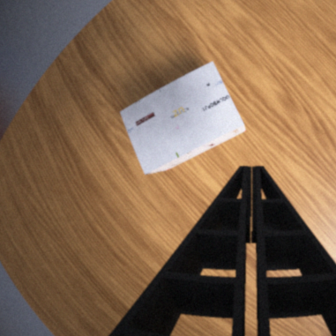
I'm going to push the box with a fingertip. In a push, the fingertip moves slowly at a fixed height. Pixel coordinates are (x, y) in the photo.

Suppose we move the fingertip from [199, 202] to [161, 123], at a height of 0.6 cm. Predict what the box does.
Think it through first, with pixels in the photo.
In the photo, it goes mostly up.
The center of mass is at [186, 121]. Projected to the push's height, it's at [192, 124].
The push's line passes left of the center of mass.
Pushing up, left of the center of mass, turns it clockwise.
Answer: It slides, and turns clockwise by about 40° (seen from above).
